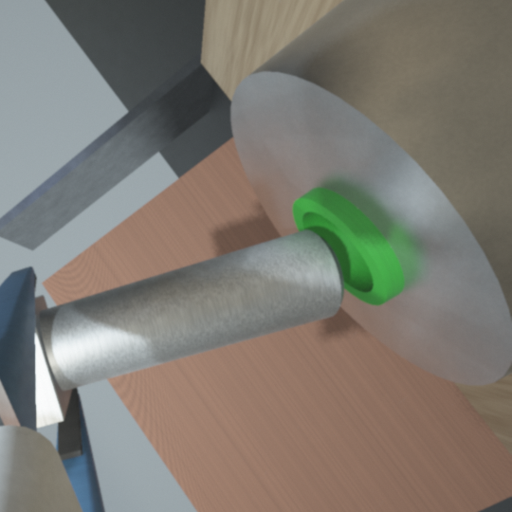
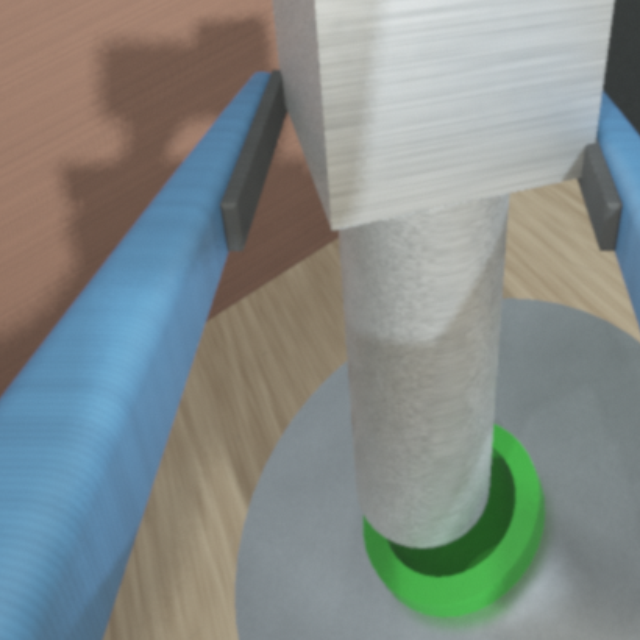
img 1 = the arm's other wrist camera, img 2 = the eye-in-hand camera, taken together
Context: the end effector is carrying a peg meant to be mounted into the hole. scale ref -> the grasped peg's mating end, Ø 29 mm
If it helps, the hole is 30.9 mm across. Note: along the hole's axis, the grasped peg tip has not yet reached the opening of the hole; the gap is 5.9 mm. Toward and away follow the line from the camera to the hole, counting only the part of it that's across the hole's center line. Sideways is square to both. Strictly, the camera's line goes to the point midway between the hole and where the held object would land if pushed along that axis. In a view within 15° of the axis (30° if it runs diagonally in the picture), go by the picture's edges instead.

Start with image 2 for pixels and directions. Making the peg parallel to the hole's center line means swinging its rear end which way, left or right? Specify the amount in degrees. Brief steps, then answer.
Leading end at (422, 485)
50 mm back along its center line: (422, 319)
If it were straight, that would be at (332, 336)
The difference has a component of 85.2 px right
At about 5.45 px/mm, that's 85.2 / 5.45 = 15.6 mm
Its rear end leans asin(15.6 / 50) = 18° that way, so its leading end points left
So: 18 degrees left
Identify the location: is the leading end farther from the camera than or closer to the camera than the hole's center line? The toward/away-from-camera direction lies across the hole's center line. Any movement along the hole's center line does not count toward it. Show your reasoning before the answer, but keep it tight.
Image 2: leading end at (422, 485), hole at (448, 501)
Image 1: leading end at (321, 272), hole at (335, 252)
Let g be the gap along the axis, d the offset away from image 2's camera, and s the offset to the right in image 2
s ≈ -3.0 mm
In image 2 it looks 5.7 mm out along the axis: 0.57 g + 0.82 d + 0.01 s = 5.7
In image 1 it looks 6.6 mm out along the axis: 0.96 g + 0.29 d - 0.02 s = 6.6
Solving: g = 6.0 mm, d = 2.9 mm
So: Farther
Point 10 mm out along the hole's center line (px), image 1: (306, 271)
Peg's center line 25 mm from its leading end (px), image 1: (243, 295)
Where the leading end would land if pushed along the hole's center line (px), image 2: (431, 500)
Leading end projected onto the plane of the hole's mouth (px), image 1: (338, 261)
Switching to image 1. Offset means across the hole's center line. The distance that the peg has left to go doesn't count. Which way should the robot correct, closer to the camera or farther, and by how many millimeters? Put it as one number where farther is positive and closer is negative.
-3.1 mm
